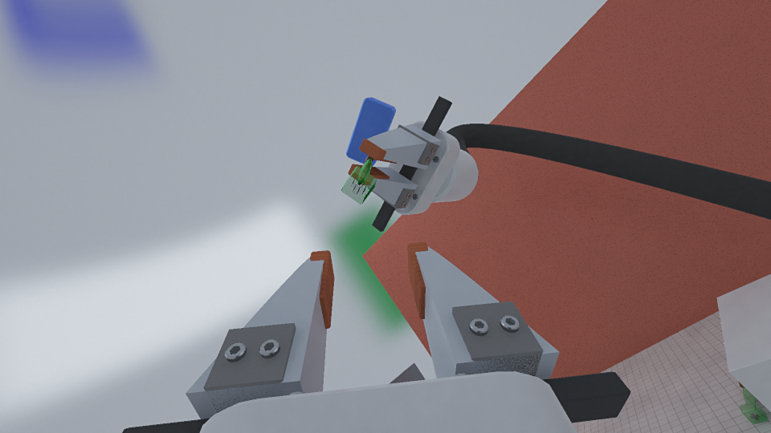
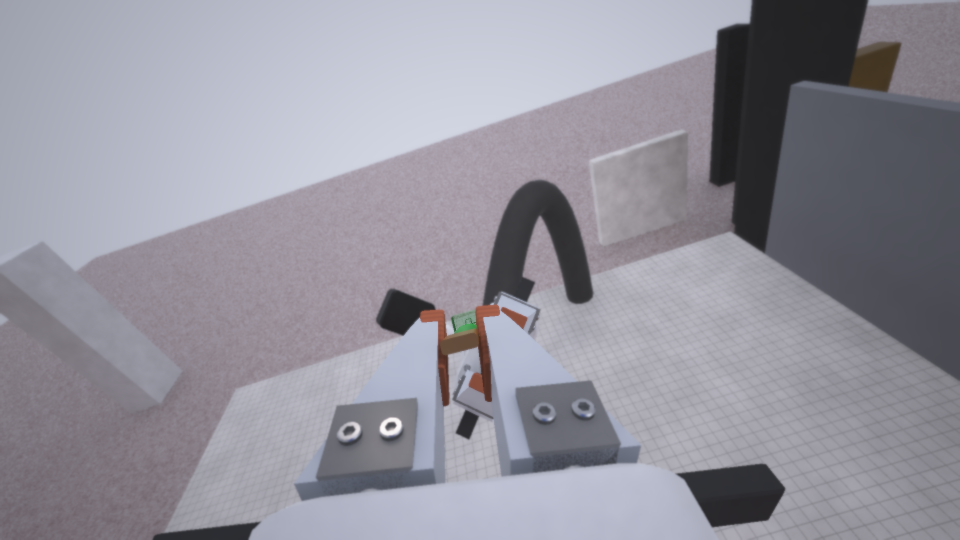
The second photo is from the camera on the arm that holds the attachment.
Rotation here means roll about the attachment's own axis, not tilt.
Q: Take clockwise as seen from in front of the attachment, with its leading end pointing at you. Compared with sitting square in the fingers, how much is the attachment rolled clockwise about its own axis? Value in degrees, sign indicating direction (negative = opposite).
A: 9
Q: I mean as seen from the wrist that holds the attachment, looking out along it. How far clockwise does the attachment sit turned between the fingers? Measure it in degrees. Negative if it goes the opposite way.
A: -9
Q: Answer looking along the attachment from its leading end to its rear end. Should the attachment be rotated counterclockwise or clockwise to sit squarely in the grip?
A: counterclockwise
